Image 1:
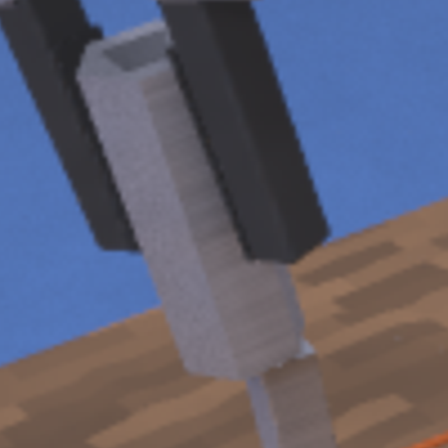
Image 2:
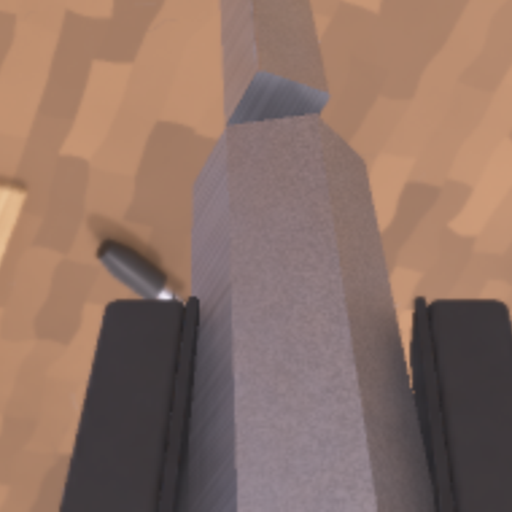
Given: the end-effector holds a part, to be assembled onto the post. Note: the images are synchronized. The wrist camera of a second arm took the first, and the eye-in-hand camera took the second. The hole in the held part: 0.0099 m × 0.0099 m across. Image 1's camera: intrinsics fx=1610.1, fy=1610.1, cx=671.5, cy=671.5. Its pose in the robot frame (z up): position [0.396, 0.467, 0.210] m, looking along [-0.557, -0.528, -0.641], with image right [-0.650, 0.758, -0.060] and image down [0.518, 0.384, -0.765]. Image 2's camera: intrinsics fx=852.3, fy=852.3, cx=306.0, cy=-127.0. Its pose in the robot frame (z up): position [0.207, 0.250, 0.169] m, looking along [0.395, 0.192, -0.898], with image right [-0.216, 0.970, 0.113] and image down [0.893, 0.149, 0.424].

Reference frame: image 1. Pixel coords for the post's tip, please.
(276, 349)
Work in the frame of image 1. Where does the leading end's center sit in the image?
(246, 347)
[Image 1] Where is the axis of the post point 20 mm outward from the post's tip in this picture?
(246, 227)
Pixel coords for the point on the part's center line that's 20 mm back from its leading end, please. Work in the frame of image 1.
(206, 226)
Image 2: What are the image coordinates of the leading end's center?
(279, 171)
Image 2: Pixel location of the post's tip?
(277, 112)
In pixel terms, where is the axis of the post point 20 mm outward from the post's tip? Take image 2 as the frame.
(294, 255)
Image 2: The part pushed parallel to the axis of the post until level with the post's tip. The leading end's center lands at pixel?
(276, 150)
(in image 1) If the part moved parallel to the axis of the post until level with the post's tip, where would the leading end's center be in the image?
(251, 366)
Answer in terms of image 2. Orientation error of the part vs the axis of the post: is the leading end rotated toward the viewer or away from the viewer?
toward
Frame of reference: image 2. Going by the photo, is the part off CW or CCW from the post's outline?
It's off 2° CCW.
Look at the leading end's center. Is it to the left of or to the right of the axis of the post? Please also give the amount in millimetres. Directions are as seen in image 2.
0.6 mm left
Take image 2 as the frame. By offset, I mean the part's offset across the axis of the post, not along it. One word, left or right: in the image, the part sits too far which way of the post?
left
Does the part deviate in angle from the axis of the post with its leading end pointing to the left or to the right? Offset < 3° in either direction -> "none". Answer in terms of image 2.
none
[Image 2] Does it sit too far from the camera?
Yes.
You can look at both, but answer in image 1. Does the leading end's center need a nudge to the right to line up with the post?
yes
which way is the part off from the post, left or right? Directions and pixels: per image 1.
left
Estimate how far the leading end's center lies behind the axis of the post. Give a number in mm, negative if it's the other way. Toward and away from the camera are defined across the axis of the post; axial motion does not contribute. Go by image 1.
-3.9
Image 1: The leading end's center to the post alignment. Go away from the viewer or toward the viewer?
away
